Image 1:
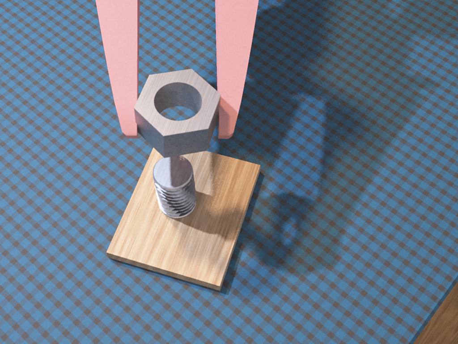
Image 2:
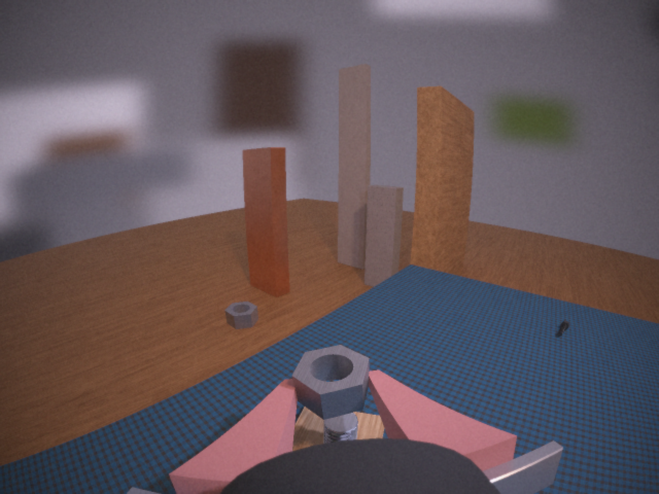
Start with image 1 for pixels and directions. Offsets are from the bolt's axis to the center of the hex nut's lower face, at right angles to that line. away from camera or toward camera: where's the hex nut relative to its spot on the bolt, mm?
away from camera, 6.7 mm
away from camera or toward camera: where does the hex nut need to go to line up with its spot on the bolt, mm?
toward camera, 6.7 mm
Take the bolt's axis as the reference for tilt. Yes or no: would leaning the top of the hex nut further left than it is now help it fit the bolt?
yes
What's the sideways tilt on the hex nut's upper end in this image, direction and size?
Right, 4°
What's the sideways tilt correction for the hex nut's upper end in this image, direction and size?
Left, 4°
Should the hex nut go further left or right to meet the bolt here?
left
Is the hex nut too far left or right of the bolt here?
right
